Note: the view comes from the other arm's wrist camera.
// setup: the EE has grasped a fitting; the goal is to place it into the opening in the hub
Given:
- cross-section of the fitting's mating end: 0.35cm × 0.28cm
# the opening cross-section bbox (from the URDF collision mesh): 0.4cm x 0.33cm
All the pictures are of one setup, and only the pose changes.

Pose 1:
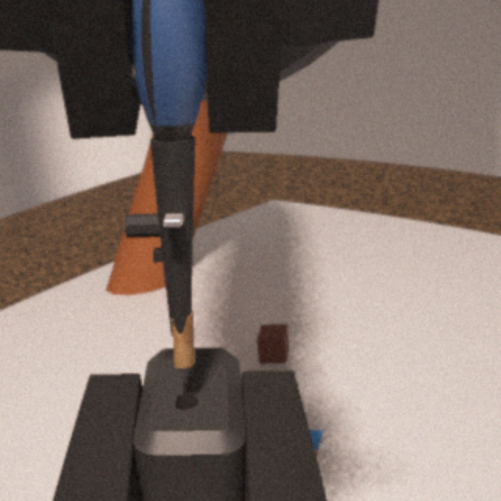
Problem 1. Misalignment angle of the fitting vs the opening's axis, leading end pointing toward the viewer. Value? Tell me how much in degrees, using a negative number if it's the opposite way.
0
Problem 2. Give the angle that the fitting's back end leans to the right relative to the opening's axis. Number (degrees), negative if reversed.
0
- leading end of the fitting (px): (182, 362)
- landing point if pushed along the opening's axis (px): (184, 401)
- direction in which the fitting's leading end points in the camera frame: [0.01, 0.86, 0.51]

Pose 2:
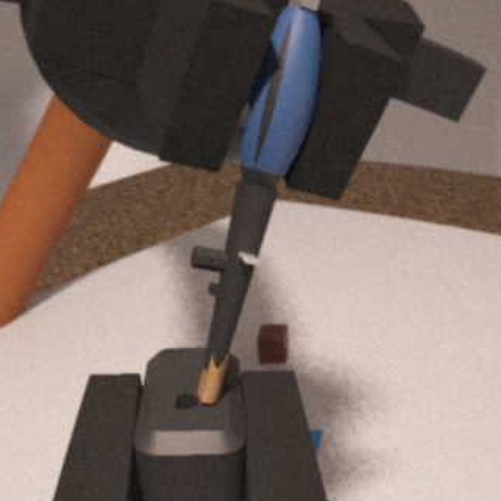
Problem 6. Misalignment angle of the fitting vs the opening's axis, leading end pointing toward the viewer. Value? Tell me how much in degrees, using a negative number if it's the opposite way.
9
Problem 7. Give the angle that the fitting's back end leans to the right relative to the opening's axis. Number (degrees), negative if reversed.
14
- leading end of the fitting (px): (205, 397)
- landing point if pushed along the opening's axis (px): (206, 401)
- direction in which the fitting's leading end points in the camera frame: [-0.23, 0.91, 0.35]

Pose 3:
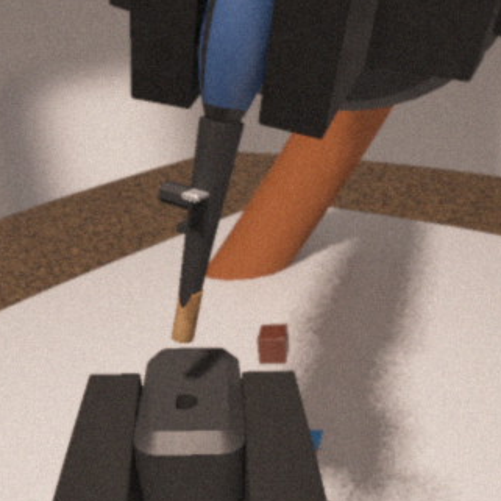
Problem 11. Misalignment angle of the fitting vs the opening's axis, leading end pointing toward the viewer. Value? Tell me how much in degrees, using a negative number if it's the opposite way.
-1
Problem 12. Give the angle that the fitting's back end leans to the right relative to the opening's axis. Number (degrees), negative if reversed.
11
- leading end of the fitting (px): (181, 337)
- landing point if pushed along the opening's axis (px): (184, 390)
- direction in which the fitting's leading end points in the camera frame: [-0.19, 0.84, 0.51]

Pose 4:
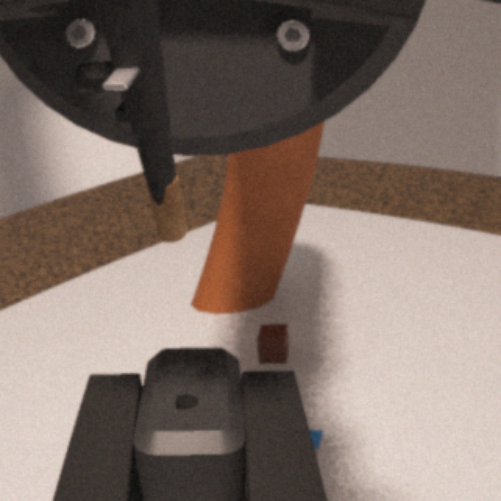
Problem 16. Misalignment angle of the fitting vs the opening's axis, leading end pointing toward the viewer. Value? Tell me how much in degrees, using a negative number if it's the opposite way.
-22
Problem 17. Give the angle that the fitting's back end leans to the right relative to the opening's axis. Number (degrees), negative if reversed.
-7
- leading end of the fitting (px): (172, 233)
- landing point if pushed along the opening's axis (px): (182, 433)
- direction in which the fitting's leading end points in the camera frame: [0.09, 0.60, 0.80]

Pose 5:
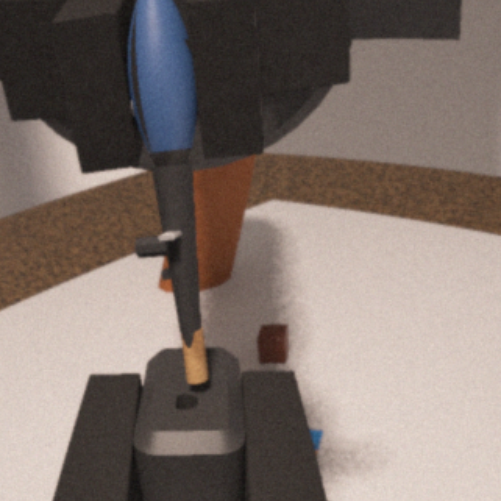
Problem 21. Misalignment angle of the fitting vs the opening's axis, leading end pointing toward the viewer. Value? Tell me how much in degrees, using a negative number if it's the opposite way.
11
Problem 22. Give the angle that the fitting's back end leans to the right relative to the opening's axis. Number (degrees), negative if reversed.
-4
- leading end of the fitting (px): (196, 379)
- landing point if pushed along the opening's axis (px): (197, 391)
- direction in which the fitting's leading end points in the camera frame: [0.10, 0.94, 0.34]

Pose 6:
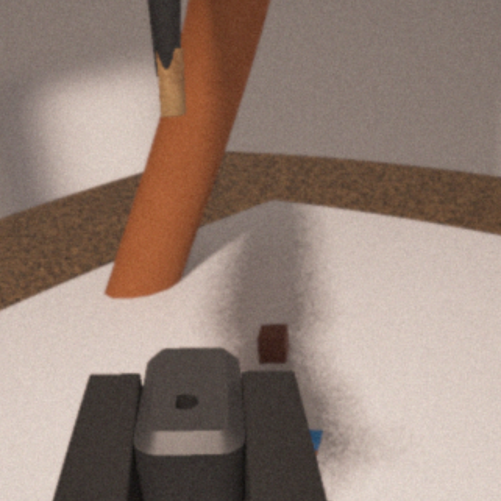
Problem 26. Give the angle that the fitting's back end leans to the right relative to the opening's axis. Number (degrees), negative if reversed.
-1
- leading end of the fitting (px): (170, 115)
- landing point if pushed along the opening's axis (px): (184, 414)
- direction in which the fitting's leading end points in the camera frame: [0.04, 0.86, 0.51]

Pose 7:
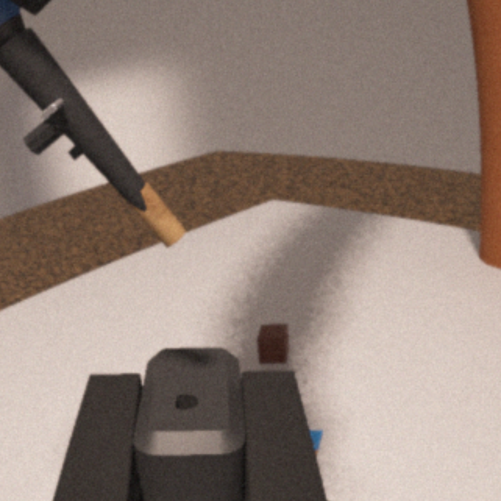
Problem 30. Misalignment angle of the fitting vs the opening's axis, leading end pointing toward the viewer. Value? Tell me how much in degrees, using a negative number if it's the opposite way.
-1
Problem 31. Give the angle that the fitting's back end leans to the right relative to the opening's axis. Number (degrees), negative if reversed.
-35
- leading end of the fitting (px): (174, 239)
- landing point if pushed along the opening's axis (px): (183, 410)
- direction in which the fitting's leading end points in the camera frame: [0.57, 0.67, 0.47]

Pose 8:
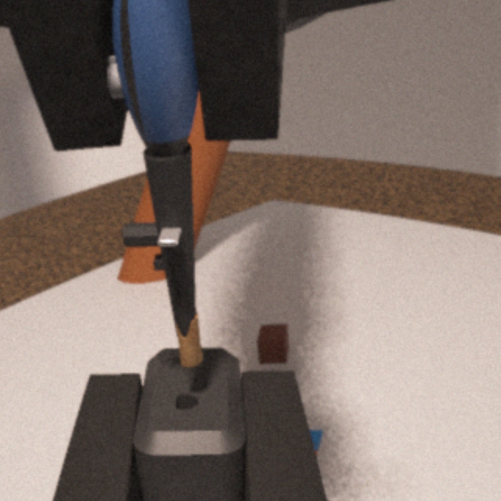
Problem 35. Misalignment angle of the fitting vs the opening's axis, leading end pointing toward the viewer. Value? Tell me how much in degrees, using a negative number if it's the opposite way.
-10
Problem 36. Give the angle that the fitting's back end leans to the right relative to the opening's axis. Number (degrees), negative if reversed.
-3
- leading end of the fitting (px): (189, 359)
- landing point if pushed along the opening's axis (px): (191, 399)
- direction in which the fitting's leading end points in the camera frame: [0.05, 0.75, 0.66]
